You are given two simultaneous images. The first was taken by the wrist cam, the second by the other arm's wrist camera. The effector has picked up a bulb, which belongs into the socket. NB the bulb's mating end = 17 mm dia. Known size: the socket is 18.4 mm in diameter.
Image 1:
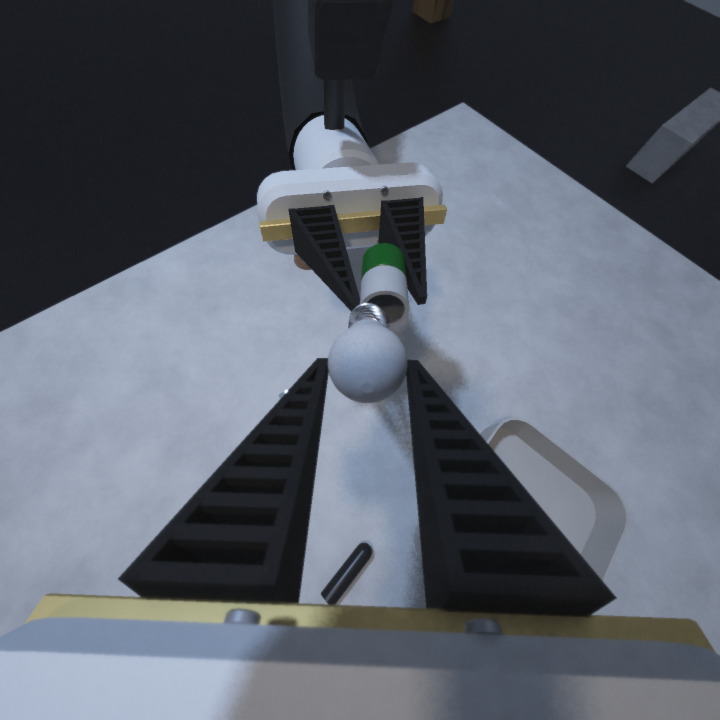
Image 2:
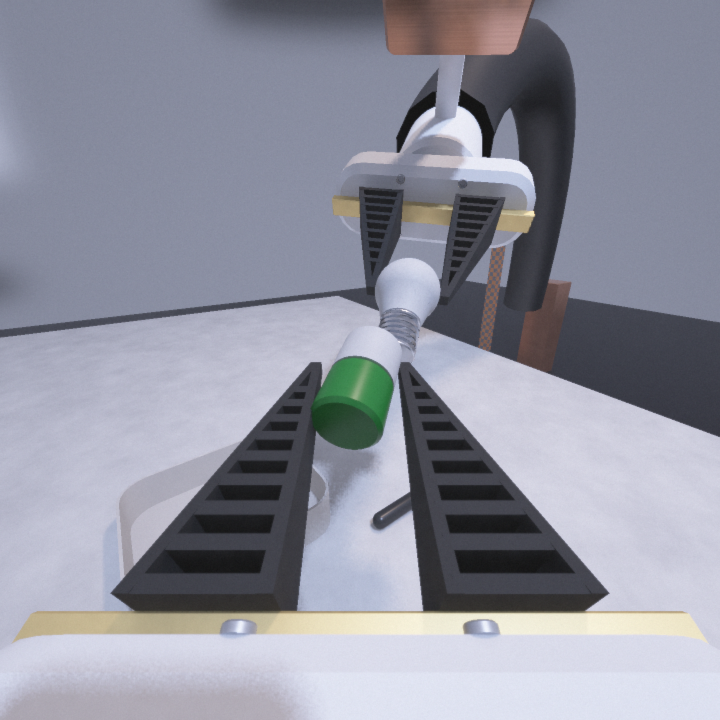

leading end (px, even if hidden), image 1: (367, 319)
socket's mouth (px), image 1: (384, 310)
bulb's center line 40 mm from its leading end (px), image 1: (367, 370)
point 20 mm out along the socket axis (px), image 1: (385, 343)
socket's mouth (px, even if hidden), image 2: (372, 351)
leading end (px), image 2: (393, 355)
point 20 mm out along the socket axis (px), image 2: (382, 324)
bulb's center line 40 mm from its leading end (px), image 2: (408, 284)
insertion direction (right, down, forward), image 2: [-0.25, 0.60, -0.76]
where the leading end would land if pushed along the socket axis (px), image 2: (391, 360)
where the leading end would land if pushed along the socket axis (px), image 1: (367, 314)

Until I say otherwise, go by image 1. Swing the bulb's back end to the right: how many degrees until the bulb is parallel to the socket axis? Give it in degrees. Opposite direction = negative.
-1

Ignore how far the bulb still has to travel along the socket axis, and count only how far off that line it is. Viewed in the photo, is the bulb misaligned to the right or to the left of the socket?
Left

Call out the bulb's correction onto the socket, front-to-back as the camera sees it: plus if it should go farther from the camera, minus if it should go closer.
-2 mm

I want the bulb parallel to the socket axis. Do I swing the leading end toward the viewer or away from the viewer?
toward

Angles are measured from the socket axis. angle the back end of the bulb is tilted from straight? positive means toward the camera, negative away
+18°
